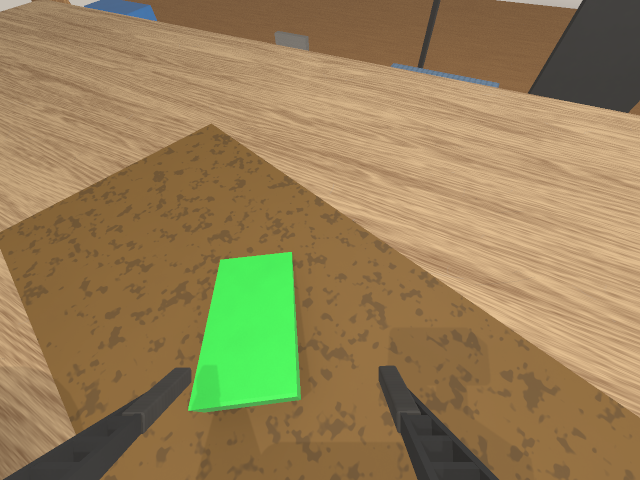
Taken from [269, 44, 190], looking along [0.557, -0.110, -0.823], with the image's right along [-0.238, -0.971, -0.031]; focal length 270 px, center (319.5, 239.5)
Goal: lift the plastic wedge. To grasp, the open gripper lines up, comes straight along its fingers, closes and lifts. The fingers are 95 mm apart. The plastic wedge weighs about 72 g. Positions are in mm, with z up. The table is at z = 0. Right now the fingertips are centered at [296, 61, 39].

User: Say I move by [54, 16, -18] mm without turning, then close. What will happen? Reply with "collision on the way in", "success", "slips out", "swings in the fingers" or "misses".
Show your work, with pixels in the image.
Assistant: Open fingertips: [181, 298] and [322, 296]
Their height above the table: 20 mm
Way in: clear.
Between the pads: nothing. They close 9 mm to the side of it.
Answer: misses
